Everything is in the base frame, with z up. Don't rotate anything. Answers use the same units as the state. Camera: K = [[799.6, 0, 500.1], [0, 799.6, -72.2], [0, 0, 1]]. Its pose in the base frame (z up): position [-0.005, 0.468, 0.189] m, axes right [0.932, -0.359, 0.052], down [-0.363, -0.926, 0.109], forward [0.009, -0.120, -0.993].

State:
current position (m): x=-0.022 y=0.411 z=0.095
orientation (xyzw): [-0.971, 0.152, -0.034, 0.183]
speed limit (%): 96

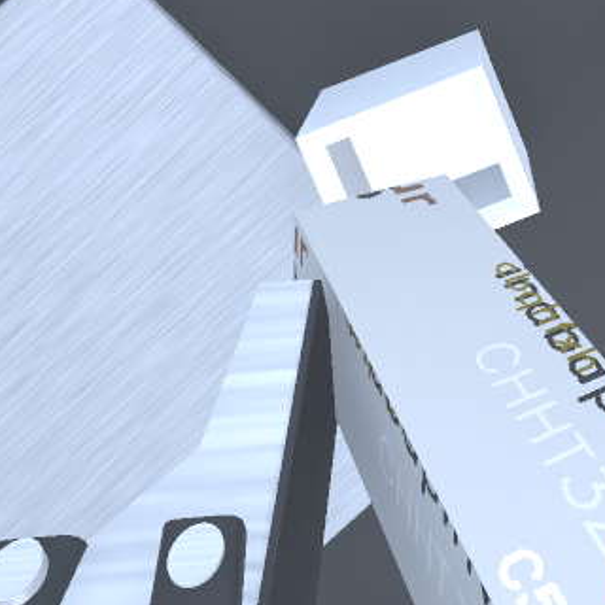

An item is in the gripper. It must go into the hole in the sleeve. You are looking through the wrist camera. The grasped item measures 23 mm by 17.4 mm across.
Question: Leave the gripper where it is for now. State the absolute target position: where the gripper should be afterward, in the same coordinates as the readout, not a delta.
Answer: x=-0.022 y=0.411 z=0.095
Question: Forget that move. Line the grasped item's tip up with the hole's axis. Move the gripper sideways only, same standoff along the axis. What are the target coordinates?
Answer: x=-0.015 y=0.411 z=0.095
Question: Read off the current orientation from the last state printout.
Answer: [-0.971, 0.152, -0.034, 0.183]
